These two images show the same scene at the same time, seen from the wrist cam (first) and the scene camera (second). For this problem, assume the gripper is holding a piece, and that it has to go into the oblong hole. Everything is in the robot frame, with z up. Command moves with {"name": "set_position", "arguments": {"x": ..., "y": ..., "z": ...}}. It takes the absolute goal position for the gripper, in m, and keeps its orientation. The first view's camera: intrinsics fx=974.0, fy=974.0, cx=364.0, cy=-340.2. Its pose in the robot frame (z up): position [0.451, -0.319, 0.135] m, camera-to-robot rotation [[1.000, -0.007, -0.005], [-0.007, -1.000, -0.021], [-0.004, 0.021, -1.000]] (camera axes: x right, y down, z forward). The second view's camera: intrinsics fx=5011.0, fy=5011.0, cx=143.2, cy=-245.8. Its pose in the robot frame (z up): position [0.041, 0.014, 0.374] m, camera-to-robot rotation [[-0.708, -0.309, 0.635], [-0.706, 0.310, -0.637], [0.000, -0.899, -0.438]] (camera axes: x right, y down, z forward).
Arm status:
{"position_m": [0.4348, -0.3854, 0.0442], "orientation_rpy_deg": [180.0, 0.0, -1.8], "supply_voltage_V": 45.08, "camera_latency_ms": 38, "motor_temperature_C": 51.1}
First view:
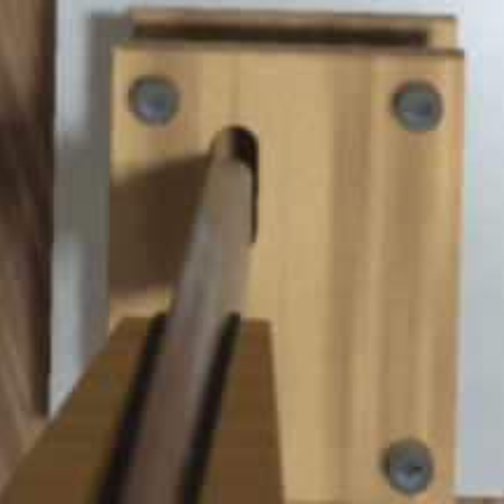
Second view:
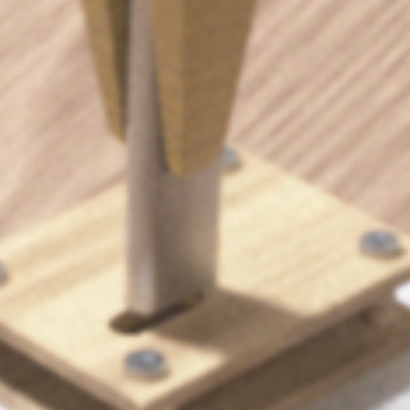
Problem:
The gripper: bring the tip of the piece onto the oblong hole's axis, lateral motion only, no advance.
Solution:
{"name": "set_position", "arguments": {"x": 0.4352, "y": -0.3831, "z": 0.0442}}
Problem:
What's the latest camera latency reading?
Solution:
38 ms
